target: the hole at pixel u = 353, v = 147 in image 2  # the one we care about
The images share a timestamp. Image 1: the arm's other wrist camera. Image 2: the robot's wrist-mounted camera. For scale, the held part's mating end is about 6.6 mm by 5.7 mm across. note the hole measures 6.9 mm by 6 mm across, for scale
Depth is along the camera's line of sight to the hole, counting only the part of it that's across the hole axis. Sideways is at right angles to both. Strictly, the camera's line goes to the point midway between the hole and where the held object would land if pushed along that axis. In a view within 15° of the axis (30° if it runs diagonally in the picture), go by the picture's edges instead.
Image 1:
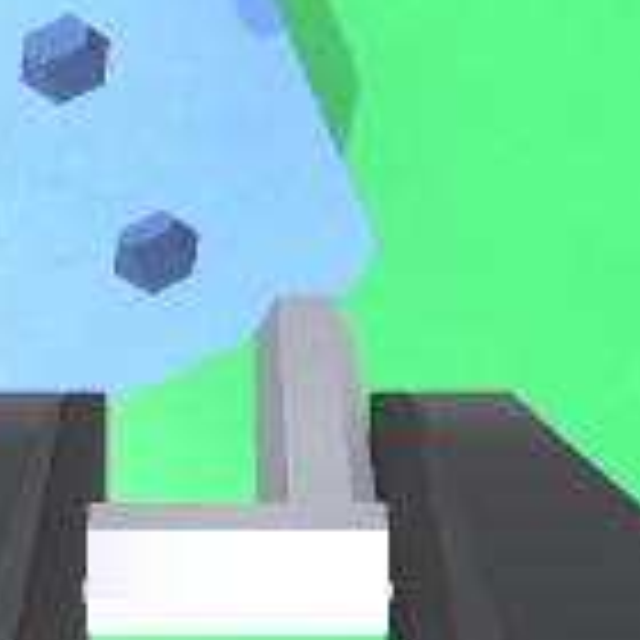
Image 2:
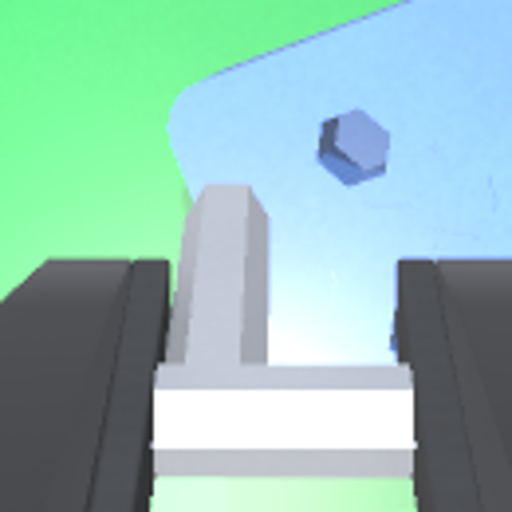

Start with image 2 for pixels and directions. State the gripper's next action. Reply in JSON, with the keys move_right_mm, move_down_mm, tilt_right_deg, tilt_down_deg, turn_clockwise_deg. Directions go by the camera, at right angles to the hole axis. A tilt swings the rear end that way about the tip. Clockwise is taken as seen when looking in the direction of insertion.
{"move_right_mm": 6.2, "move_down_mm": -2.4, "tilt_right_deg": -13, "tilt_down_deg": -9, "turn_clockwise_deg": -23}
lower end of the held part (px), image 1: [302, 333]
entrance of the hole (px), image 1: [156, 252]
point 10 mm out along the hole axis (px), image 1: [184, 317]
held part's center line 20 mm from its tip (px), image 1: [312, 457]
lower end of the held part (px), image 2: [227, 217]
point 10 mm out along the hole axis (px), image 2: [329, 169]
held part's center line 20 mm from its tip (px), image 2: [219, 325]
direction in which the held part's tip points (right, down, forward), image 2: [0.00, -0.22, 0.98]
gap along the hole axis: 18.3 mm
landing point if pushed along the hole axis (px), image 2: [282, 173]
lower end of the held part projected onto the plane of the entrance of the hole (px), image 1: [239, 214]
